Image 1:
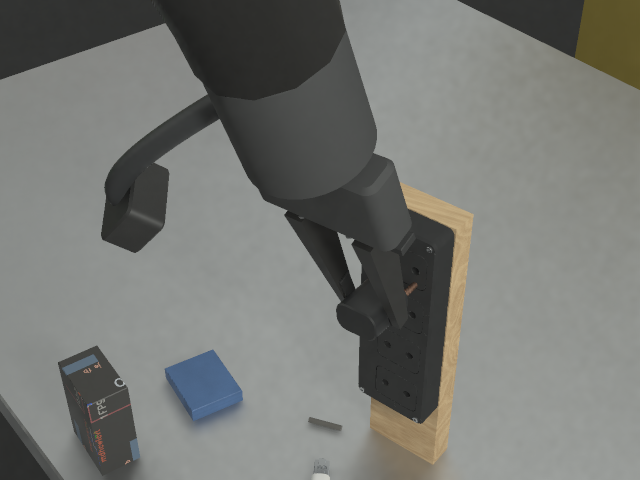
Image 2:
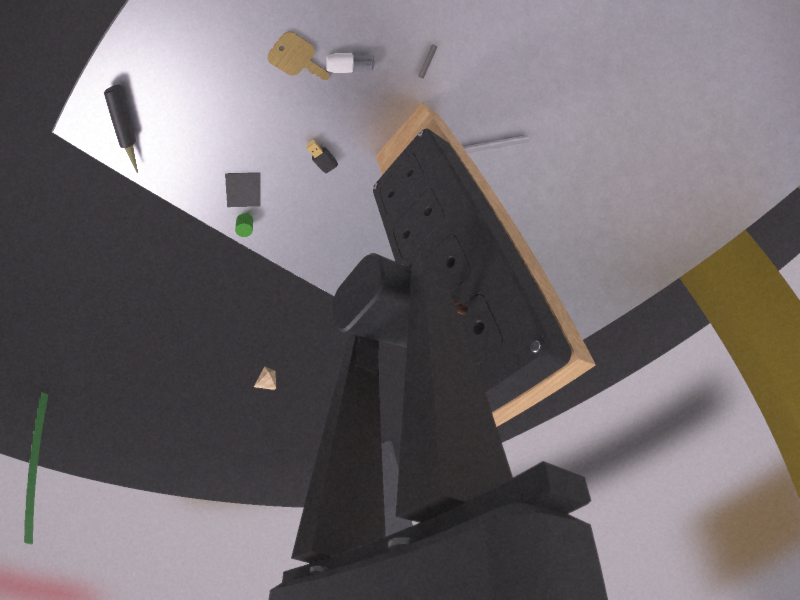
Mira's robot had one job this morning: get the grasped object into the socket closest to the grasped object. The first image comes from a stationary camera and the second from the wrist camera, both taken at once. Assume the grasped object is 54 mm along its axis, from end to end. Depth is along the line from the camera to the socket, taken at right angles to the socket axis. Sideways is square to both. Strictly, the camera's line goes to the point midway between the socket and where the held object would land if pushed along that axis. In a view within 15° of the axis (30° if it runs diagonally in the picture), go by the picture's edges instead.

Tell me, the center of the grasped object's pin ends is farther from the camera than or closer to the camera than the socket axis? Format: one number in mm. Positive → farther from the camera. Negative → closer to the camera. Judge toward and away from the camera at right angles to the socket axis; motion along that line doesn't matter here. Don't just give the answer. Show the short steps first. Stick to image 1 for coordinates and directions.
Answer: Image 1: tip at [403, 279], socket at [403, 265]
Image 2: tip at [450, 323], socket at [463, 339]
Let g be the gap along the axis, d the offset away from image 1's camera, and s the offset downward in image 1
s ≈ 6.9 mm
In image 1 it looks 6.1 mm out along the axis: 0.77 g + 0.64 d = 6.1
In image 2 it looks -5.6 mm across the axis (down is positive): -0.97 d + 0.23 s = -5.6
Solving: g = 1.8 mm, d = 7.4 mm
Final answer: 7.4
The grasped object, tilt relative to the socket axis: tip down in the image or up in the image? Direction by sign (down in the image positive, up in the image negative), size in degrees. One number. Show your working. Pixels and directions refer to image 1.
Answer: Tip at [403, 279]
50 mm back along its center line: [358, 319]
If it were straight, that would be at [358, 319]
The difference has a component of 0.0 px down in the image
At about 1.57 px/mm, that's 0.0 / 1.57 = 0.0 mm
Its back end leans asin(0.0 / 50) = 0° that way
Final answer: 0
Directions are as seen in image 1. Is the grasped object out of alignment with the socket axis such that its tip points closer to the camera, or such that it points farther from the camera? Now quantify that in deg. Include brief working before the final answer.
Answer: If it were straight, the grasped object would be seen about 50° from end-on
It's seen about 50° from end-on
Its back end leans 50 - 50 = 0°
Final answer: 0°
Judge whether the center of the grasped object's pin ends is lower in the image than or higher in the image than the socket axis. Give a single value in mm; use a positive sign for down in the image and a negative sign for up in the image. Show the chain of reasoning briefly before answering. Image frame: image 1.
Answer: Tip at [403, 279], socket at [403, 265]
Gap along the axis ≈ 1.8 mm
Pushed straight in, it lands at [405, 277]
Its miss has a component of 10.4 px down in the image
Scale that way ≈ 1.51 px/mm
Offset = 10.4 / 1.51 = 6.9 mm
Final answer: 6.9
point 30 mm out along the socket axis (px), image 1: [376, 289]
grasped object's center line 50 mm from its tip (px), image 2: [362, 294]
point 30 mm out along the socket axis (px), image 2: [414, 325]
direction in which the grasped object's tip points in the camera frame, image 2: [0.75, 0.25, 0.61]
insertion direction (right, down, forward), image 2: [0.75, 0.25, 0.61]
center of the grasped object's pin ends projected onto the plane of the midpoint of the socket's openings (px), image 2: [453, 323]
